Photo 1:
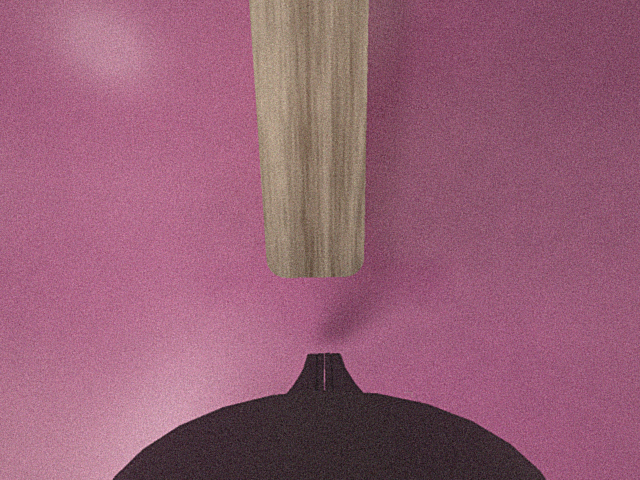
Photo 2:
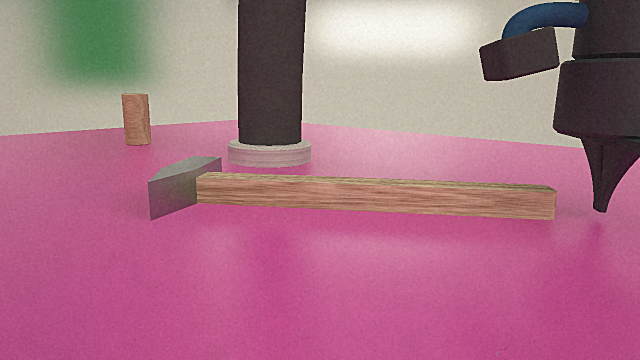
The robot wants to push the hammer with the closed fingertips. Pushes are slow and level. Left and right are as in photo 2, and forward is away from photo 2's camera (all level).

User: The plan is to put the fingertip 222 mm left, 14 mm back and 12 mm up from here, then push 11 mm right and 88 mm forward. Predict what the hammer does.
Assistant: It slides, and turns counterclockwise by about 50° (seen from above).
